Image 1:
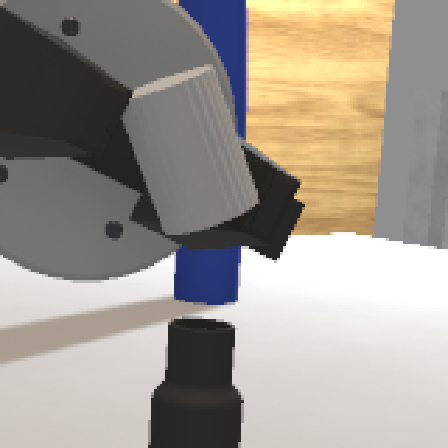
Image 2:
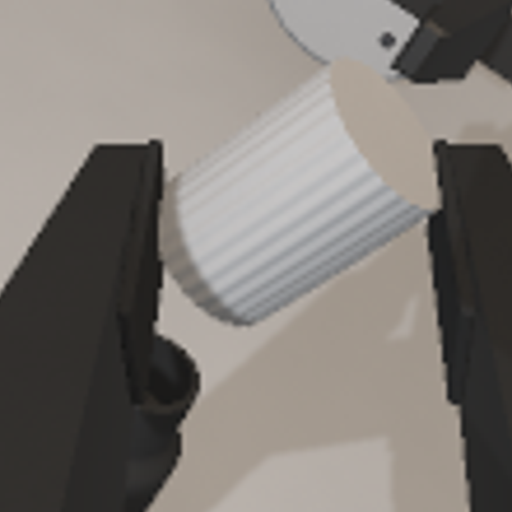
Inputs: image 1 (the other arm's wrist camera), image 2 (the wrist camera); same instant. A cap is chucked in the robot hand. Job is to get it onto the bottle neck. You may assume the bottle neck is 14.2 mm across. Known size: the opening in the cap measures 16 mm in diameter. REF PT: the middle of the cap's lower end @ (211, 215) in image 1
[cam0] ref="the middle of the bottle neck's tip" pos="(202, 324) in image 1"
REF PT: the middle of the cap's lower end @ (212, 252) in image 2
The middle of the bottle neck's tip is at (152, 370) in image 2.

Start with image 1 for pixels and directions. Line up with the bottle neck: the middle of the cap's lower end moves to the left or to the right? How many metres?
Left, 0.0005 m

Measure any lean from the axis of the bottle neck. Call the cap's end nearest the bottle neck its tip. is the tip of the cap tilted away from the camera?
yes

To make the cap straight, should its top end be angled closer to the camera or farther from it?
It should be angled farther from the camera.

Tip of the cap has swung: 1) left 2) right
2
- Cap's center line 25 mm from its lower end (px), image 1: (170, 100)
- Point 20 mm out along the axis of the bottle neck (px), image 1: (208, 230)
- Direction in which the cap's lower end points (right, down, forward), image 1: [0.31, 0.90, 0.31]
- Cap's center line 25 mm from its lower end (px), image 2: (366, 148)
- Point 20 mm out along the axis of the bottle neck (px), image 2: (203, 277)
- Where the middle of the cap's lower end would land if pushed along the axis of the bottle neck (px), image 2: (153, 362)
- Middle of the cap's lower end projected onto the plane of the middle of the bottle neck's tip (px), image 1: (204, 325)
